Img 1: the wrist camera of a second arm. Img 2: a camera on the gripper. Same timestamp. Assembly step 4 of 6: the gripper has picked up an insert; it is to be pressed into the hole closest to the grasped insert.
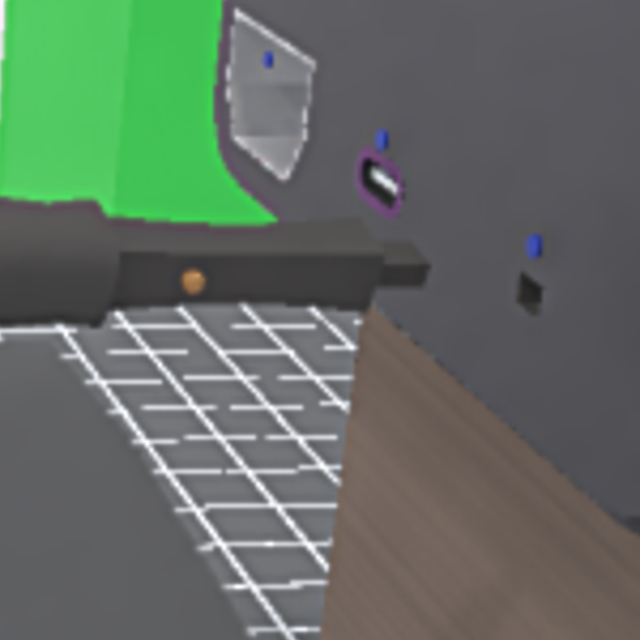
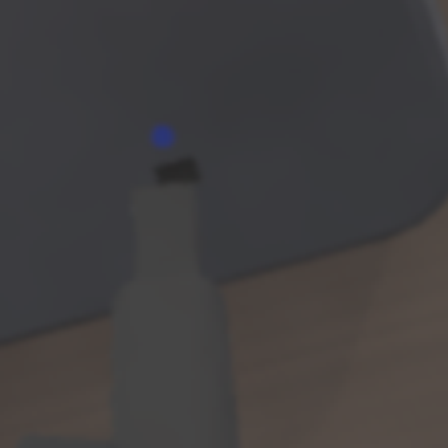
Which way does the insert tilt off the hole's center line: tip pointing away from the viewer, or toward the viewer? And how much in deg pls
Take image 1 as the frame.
Away, 5.0°
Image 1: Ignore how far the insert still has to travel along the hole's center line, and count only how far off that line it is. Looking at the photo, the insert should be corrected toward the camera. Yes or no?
No
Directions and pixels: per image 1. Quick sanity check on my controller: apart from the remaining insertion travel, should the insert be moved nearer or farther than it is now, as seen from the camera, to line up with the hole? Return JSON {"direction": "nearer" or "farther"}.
{"direction": "farther"}
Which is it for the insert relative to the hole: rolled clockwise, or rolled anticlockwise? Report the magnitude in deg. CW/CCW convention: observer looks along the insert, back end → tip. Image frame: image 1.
Clockwise, 13.5°
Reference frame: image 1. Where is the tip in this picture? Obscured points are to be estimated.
(418, 265)
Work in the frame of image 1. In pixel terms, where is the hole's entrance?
(529, 294)
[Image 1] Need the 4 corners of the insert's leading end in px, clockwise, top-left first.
(413, 241), (431, 265), (424, 288), (405, 264)
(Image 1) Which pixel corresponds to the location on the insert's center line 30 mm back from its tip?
(72, 262)
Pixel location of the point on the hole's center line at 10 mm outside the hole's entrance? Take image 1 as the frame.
(415, 296)
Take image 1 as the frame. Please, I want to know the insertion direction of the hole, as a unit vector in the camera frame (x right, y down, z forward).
[0.99, -0.01, 0.16]
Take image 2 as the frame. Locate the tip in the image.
(165, 195)
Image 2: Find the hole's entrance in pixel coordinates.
(177, 174)
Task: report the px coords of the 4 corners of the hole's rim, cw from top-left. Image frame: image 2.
(152, 168), (193, 156), (203, 181), (162, 193)
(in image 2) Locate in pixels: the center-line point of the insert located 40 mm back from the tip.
(173, 399)
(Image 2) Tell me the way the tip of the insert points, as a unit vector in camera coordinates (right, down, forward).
[0.08, -0.20, 0.98]
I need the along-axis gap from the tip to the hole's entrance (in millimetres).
10 mm
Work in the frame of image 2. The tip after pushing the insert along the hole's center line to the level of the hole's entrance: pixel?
(169, 149)
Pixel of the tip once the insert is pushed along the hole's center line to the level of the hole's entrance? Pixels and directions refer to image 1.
(534, 264)
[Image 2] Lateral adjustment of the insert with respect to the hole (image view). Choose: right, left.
Right
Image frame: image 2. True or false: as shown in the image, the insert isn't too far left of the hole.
False
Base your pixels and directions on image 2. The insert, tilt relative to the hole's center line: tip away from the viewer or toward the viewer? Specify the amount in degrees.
Away, 4.1°
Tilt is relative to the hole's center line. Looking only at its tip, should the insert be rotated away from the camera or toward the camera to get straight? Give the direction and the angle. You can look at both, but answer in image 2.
Toward the camera, 4.1°
